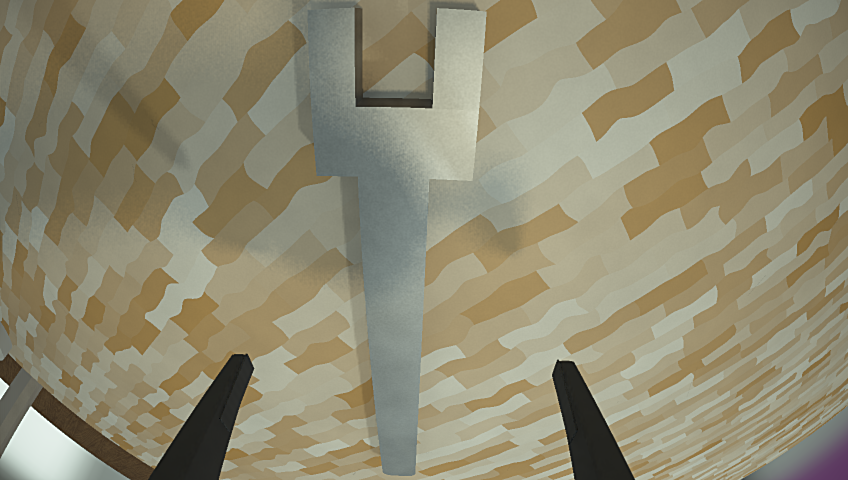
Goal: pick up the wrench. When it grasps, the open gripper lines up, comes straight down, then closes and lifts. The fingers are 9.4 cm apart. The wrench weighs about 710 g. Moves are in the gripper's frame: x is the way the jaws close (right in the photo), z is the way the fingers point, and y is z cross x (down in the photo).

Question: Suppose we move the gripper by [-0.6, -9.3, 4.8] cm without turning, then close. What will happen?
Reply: It swings in the fingers, since they grip too far from its center of mass.
